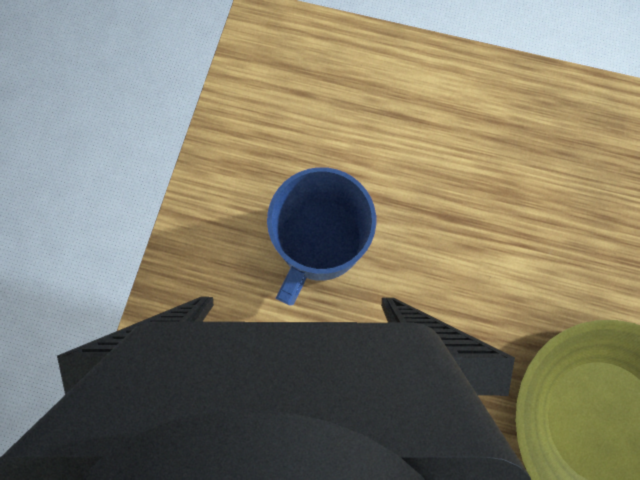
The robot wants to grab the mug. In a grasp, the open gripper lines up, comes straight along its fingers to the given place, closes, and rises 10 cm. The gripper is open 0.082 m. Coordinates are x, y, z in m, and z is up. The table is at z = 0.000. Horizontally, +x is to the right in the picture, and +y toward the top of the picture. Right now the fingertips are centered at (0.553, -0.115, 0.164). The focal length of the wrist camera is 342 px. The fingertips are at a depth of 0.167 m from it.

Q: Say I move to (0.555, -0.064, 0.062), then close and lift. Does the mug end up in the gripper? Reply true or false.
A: false

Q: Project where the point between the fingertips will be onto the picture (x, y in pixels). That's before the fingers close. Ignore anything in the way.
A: (308, 236)
